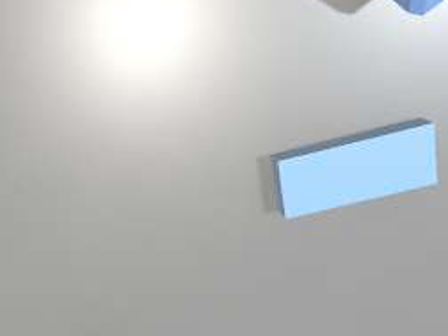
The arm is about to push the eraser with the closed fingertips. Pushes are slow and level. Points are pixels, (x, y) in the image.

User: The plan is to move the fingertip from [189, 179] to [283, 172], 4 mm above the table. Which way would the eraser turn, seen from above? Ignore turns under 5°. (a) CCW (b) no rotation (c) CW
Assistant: b
